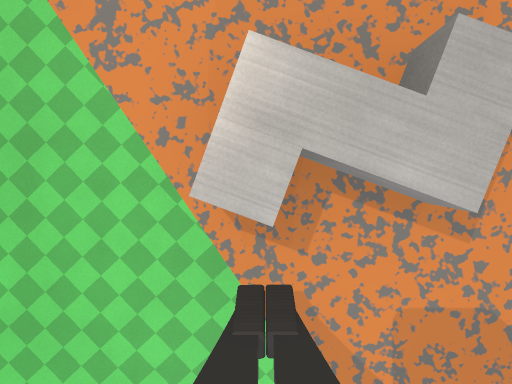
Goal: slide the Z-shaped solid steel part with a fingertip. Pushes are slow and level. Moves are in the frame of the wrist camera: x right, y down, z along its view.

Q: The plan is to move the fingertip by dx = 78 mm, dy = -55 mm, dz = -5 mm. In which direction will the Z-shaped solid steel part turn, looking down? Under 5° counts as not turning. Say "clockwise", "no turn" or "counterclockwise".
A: counterclockwise
